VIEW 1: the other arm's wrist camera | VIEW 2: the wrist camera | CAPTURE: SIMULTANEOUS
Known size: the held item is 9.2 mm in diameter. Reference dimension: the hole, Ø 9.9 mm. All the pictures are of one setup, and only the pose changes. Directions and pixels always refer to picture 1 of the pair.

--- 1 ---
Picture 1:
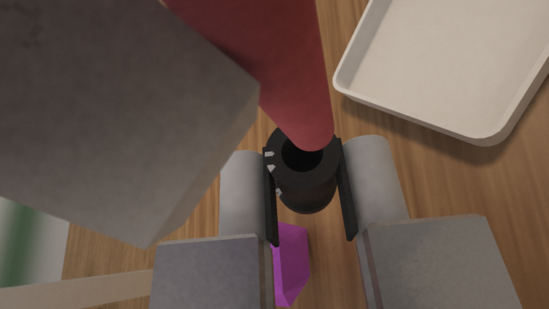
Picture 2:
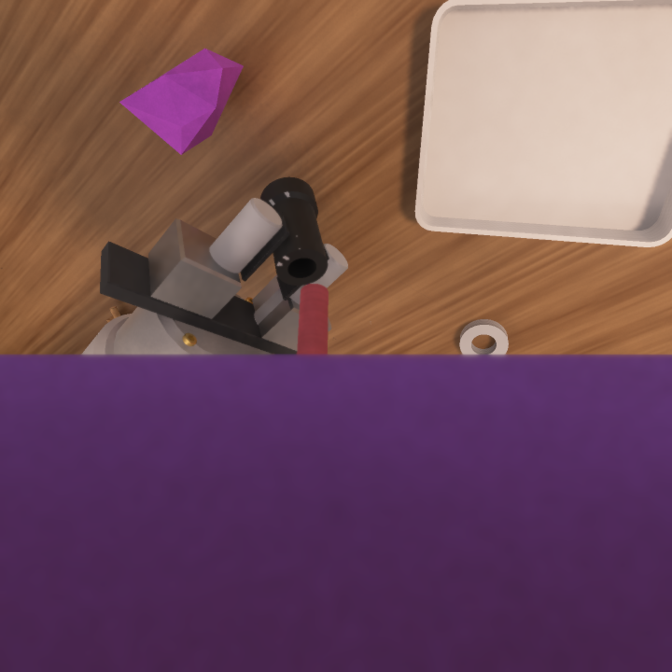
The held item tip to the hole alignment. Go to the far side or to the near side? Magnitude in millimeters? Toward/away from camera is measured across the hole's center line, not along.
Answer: Near side, 1.1 mm

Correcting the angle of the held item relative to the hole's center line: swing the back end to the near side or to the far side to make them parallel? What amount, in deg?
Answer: Far side, 9.2°
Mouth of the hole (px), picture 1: [302, 151]
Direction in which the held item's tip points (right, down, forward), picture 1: [0.25, 0.16, 0.96]

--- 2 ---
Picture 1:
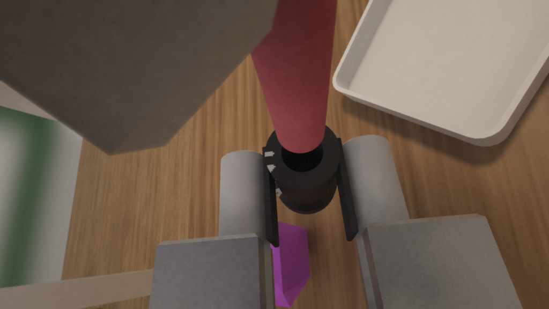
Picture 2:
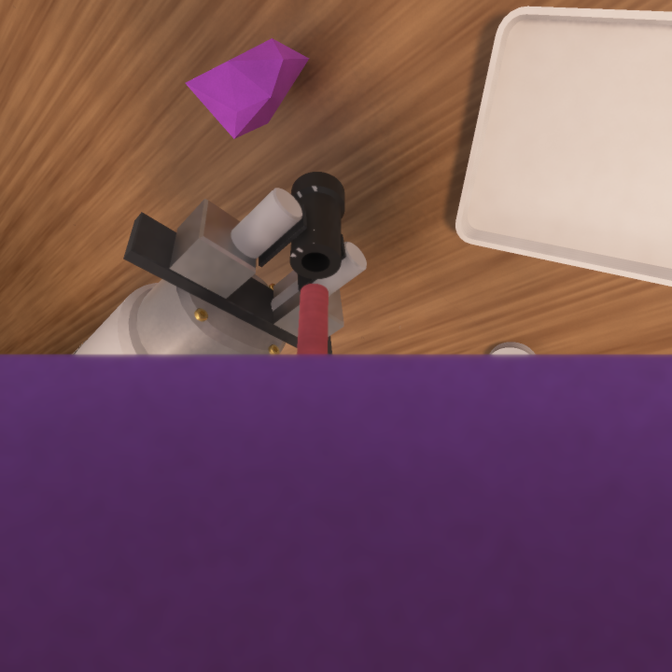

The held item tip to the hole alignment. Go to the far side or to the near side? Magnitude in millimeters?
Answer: Far side, 0.2 mm

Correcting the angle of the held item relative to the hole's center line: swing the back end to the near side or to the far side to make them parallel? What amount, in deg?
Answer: 0.0°
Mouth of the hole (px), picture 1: [302, 151]
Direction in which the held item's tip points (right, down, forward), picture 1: [0.13, 0.32, 0.94]

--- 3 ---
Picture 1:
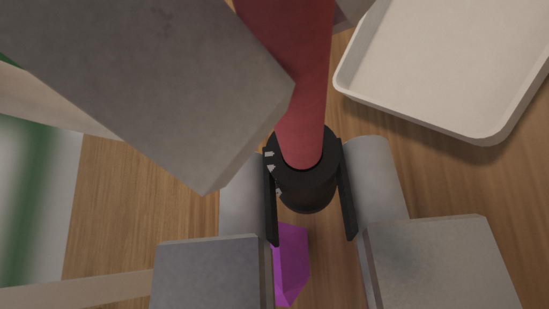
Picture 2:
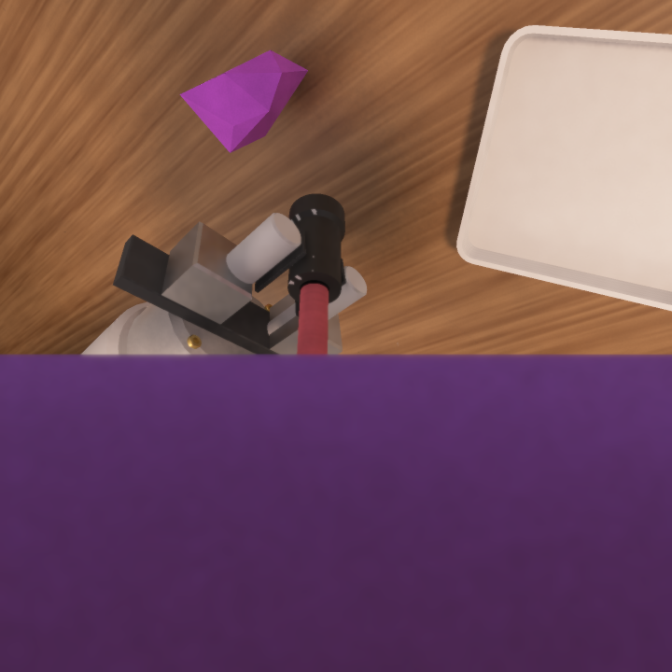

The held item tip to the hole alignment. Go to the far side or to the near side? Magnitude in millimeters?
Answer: 0.0 mm

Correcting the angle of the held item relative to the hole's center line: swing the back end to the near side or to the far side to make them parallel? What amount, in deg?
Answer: 0.0°
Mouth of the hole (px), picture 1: [302, 151]
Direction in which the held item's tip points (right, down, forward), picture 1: [0.13, 0.32, 0.94]

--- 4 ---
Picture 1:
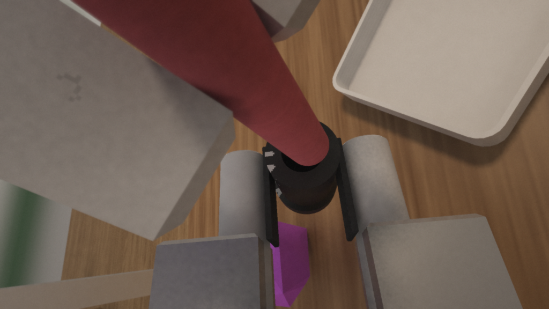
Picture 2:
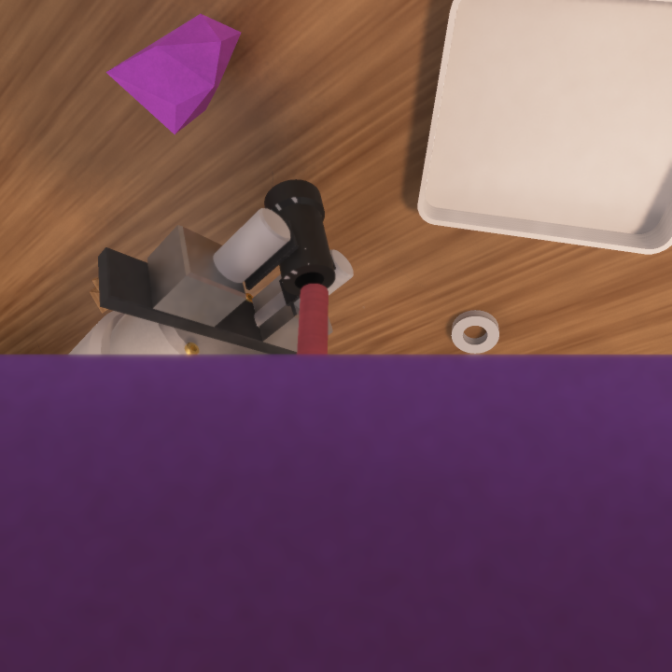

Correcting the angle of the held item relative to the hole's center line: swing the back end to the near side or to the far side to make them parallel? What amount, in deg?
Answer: Far side, 5.1°
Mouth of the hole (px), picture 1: [302, 151]
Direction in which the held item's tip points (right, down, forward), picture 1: [0.34, 0.21, 0.92]

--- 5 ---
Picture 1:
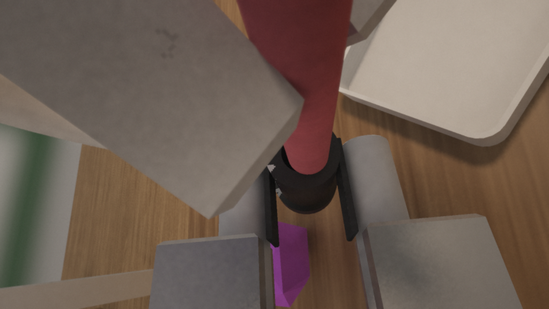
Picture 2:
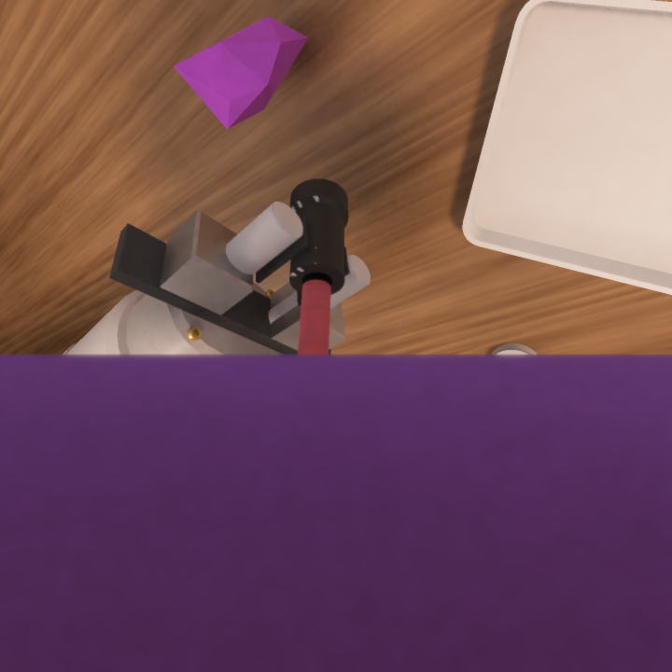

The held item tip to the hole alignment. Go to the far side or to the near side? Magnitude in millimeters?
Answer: Far side, 1.3 mm

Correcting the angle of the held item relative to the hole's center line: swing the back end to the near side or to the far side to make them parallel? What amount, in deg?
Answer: Far side, 1.6°
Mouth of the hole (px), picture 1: [302, 151]
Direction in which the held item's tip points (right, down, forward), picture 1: [0.14, 0.30, 0.94]

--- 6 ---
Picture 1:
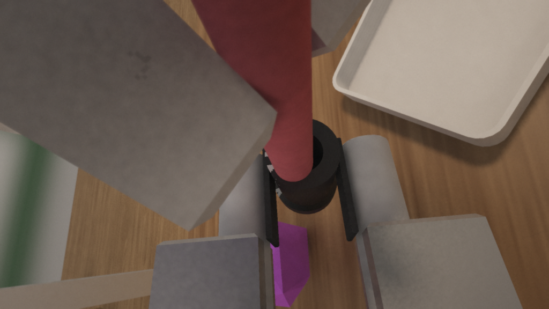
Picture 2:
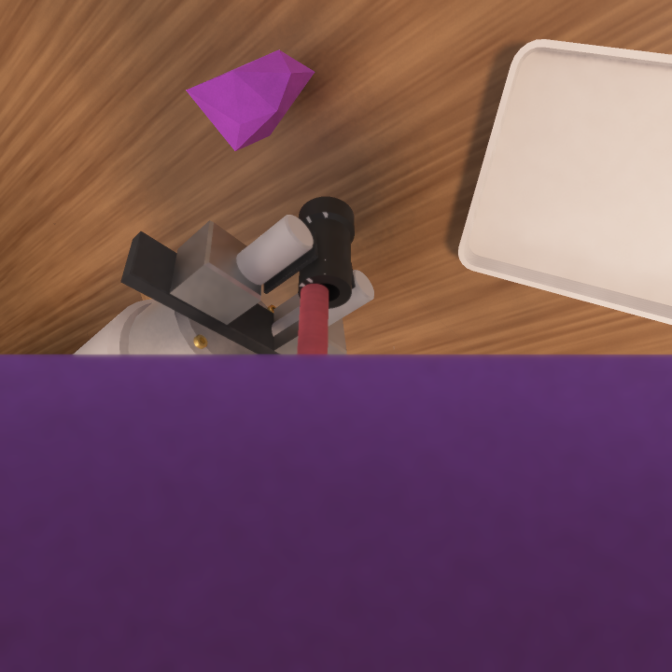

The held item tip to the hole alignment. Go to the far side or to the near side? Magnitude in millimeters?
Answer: Far side, 2.2 mm

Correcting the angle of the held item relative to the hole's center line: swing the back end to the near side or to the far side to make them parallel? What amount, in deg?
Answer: 0.0°
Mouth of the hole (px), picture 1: [302, 151]
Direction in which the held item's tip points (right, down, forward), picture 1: [0.13, 0.32, 0.94]
